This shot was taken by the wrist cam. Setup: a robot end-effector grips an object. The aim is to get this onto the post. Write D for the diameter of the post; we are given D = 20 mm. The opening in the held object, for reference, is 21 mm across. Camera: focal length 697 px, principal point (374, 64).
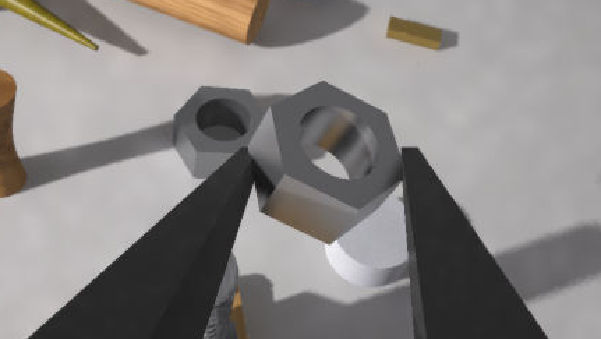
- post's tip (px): (195, 269)
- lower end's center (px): (312, 178)
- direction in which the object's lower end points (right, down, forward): [-0.43, 0.63, 0.64]
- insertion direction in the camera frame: [-0.24, 0.69, 0.68]
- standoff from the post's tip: 5 mm
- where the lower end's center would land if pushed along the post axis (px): (309, 189)
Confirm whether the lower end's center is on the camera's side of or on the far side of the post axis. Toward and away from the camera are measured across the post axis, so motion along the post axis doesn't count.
far side
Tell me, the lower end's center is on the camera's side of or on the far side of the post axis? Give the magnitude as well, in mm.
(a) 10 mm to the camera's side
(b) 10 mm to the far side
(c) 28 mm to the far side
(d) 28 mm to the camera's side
c
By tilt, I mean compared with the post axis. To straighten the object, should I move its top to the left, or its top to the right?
Top to the left
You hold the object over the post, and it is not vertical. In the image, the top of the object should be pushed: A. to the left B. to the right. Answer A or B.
A
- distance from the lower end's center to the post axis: 36 mm
